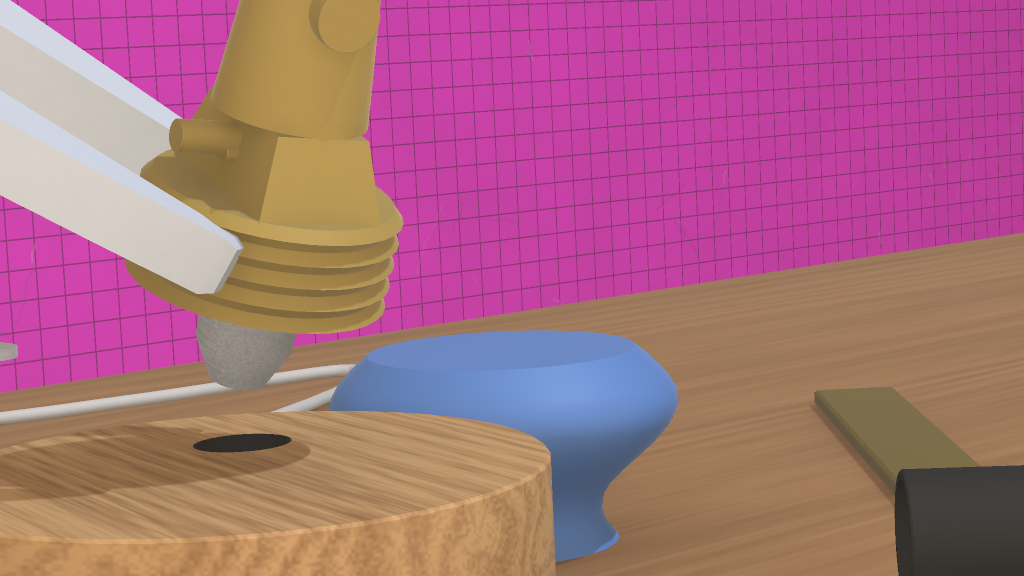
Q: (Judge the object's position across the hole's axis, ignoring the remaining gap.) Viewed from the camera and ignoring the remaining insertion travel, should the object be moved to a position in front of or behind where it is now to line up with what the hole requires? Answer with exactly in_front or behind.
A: behind
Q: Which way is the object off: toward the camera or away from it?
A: Toward the camera, 6.8 mm.
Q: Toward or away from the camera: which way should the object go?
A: Away from the camera
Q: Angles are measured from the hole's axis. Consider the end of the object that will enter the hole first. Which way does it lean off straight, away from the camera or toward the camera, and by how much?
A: Away from the camera, 14°
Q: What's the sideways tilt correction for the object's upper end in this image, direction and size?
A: Left, 13°
